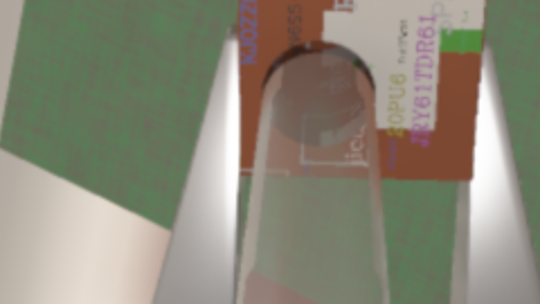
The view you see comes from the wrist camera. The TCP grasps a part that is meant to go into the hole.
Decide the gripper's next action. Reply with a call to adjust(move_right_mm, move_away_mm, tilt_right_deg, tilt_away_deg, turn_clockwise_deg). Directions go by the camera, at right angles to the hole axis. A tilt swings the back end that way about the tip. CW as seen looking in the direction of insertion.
adjust(0.0, 0.0, 0, 0, 0)
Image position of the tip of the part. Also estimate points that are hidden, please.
(318, 103)
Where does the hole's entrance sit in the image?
(318, 94)
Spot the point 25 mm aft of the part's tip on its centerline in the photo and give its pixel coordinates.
(317, 164)
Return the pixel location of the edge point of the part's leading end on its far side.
(317, 149)
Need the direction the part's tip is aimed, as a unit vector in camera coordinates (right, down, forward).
[0.01, -0.33, 0.94]
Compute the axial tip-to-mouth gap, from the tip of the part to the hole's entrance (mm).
4.4
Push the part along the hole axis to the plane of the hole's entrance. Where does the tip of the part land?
(318, 94)
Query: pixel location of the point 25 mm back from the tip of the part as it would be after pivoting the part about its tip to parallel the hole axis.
(317, 164)
